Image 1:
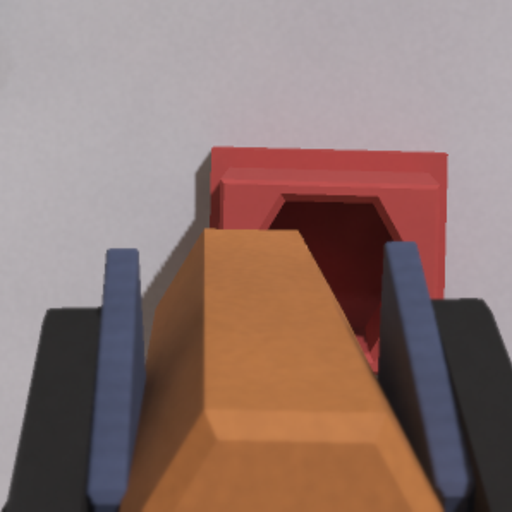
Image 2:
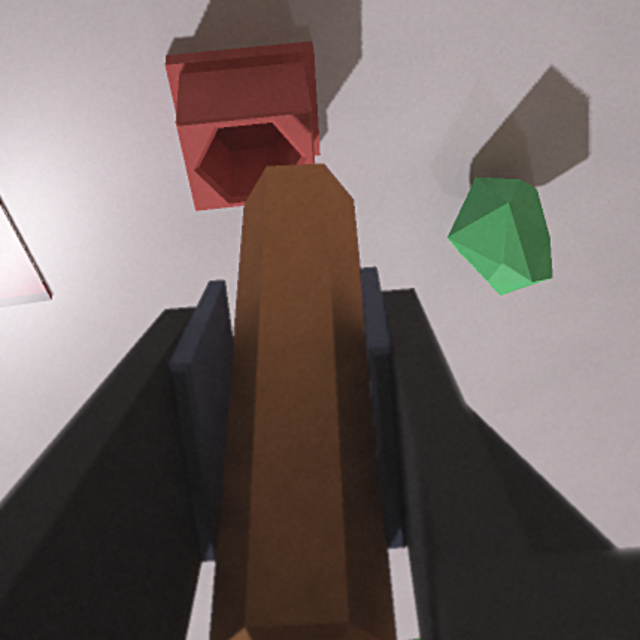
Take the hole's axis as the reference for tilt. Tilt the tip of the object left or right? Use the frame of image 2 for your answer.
Left

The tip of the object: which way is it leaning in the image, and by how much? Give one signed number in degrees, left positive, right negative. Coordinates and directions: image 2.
-5°

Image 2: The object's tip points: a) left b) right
b

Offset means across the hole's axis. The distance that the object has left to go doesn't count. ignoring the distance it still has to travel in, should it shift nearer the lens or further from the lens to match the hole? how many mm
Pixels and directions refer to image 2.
further from the lens, 1.3 mm

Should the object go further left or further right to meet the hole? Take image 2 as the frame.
left

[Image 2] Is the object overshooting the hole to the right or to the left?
right
